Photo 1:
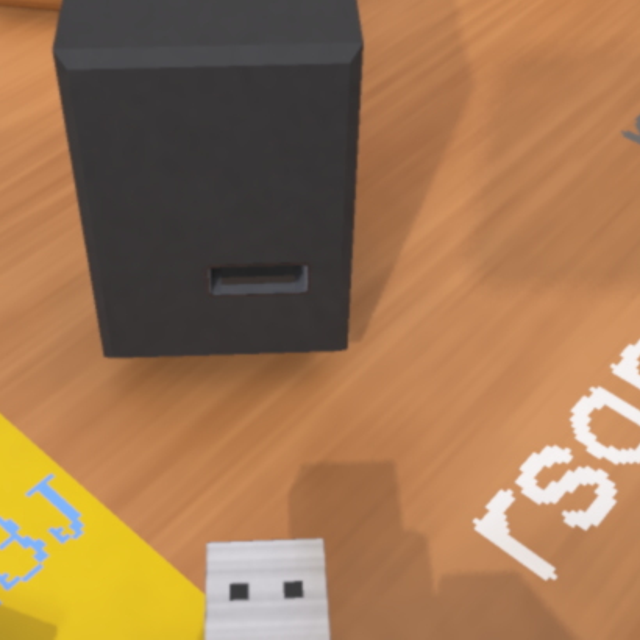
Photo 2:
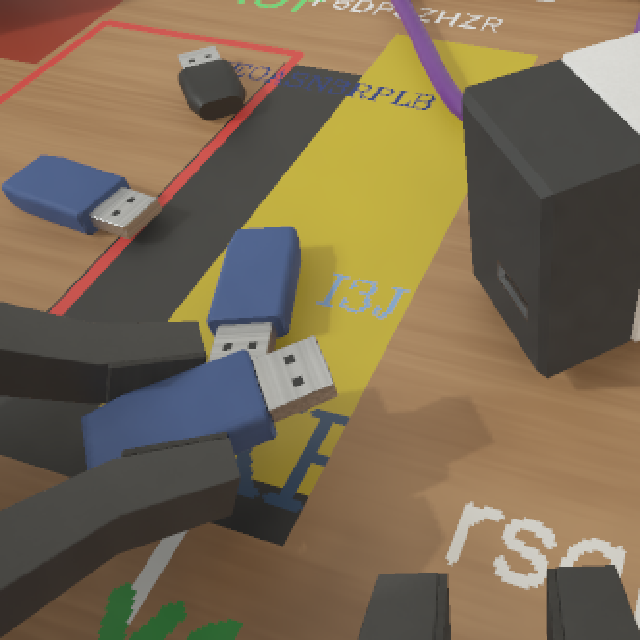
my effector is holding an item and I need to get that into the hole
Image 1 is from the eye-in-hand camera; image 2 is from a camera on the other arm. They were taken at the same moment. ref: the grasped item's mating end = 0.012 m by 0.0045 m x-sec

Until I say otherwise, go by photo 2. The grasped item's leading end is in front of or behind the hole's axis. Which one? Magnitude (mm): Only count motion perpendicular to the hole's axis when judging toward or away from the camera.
0 mm

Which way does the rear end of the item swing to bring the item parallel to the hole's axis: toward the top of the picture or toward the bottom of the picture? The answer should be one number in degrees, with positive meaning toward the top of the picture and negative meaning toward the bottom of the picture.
0
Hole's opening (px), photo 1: [258, 279]
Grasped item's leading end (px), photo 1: [265, 550]
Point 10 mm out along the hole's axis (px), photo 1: [259, 339]
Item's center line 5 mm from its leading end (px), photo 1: [266, 595]
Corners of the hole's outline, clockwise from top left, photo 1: [208, 267], [307, 264], [306, 292], [209, 294]
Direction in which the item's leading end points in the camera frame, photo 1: [-0.04, -0.67, 0.74]
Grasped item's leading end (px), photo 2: [326, 365]
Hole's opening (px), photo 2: [512, 290]
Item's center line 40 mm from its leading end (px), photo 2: [95, 458]
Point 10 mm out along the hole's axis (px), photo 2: [467, 308]
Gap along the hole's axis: 39 mm
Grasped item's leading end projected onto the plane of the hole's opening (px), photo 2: [512, 290]
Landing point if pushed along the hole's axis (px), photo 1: [258, 279]

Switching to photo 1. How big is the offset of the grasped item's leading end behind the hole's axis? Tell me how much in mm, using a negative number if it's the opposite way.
0
